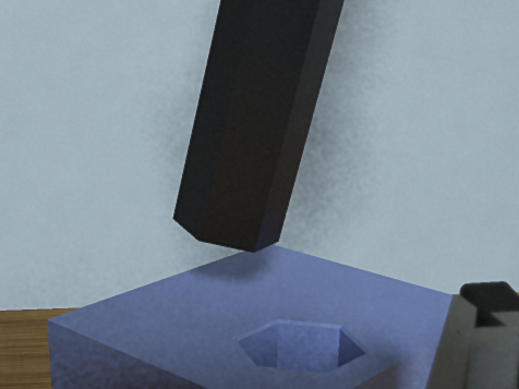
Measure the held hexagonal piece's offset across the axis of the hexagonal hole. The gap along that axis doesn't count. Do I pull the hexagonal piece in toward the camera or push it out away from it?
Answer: Pull it in toward the camera, 13.3 mm.
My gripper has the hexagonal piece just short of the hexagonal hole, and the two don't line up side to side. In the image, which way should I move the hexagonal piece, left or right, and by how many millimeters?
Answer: Right, 15.2 mm
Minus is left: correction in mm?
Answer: 15.2 mm
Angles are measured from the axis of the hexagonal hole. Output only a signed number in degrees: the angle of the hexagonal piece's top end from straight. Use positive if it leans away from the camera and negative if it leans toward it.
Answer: -2
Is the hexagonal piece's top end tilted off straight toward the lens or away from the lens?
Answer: Toward the lens, 2 degrees.
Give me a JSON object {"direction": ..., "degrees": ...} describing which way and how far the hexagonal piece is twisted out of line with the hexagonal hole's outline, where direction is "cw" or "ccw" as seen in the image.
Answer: {"direction": "ccw", "degrees": 14}
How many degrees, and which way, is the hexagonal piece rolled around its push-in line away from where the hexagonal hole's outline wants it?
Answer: 14° counterclockwise.
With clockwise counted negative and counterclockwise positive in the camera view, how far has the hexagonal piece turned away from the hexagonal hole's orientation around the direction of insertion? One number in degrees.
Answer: +14°
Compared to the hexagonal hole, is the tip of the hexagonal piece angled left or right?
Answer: Left.
